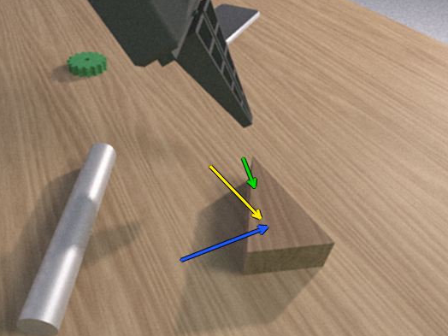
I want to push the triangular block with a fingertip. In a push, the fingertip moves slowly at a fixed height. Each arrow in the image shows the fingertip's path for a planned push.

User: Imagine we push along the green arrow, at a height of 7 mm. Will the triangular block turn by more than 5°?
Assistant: No.
